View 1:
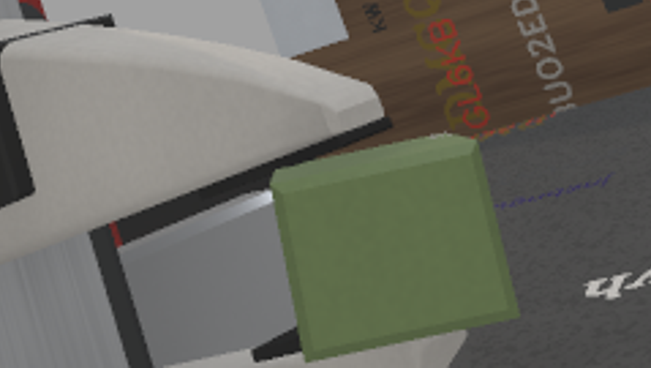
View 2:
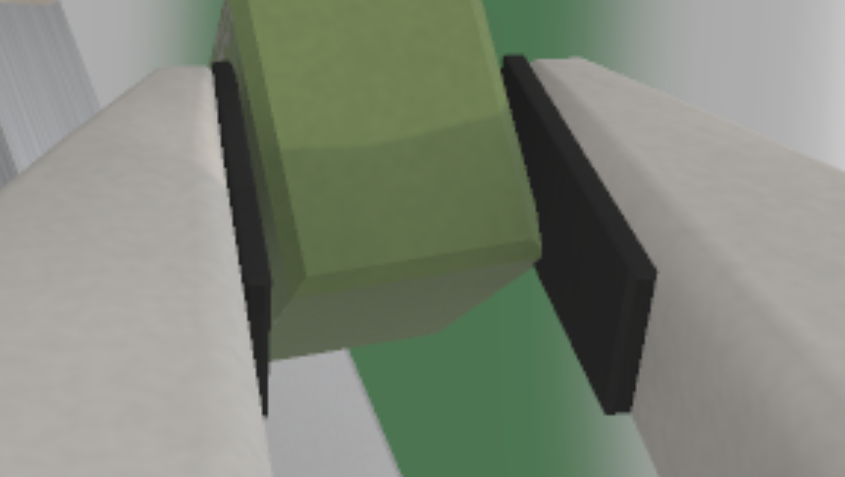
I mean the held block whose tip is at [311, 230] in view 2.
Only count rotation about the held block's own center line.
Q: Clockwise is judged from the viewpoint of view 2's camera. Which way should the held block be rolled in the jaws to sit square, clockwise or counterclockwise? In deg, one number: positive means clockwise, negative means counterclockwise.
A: 9
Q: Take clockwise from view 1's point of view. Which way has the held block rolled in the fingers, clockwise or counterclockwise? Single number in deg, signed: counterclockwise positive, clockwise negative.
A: -9
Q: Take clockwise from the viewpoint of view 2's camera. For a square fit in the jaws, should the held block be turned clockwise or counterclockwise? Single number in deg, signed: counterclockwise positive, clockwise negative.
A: -9
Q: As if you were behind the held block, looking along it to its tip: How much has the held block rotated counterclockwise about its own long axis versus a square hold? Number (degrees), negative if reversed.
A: 9
